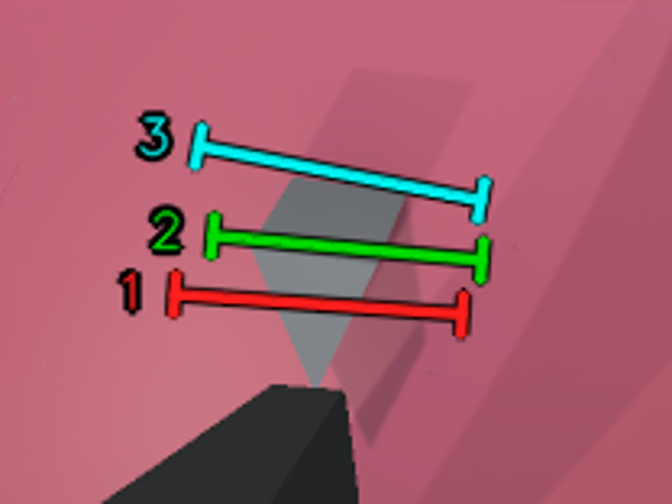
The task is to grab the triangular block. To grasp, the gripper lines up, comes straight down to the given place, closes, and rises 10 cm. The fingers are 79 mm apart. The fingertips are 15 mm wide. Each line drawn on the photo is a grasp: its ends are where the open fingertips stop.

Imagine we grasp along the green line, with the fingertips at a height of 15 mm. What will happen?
It's held firmly, and lifts cleanly.
